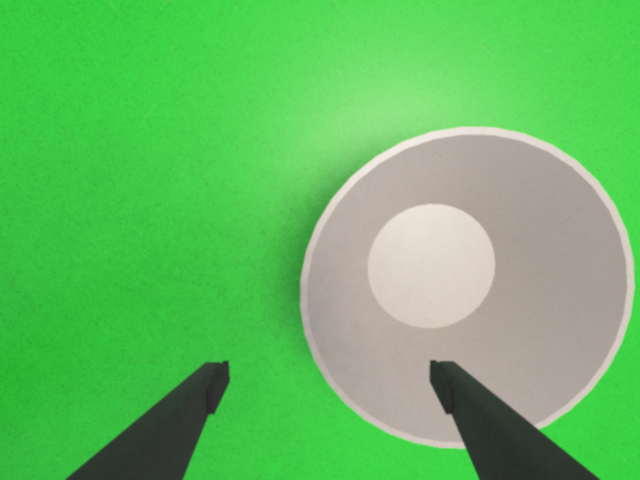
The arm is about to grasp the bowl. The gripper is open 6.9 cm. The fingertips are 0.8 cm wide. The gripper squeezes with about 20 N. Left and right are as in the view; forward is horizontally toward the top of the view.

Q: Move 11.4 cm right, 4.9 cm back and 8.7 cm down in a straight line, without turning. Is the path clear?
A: No.
